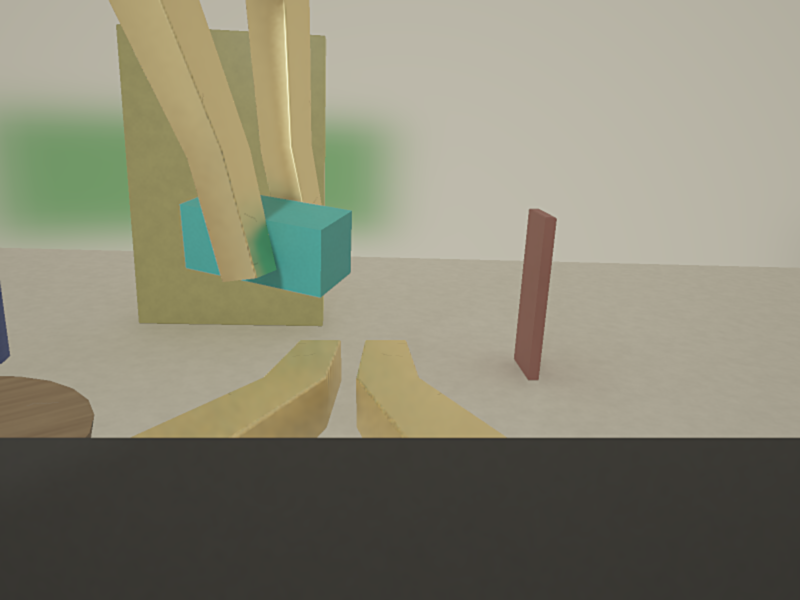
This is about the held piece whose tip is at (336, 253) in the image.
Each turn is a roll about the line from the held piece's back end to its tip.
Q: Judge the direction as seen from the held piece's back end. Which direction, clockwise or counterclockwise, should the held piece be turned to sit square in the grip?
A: counterclockwise

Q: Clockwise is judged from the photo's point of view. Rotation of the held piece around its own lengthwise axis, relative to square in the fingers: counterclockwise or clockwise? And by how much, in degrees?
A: counterclockwise, 8°
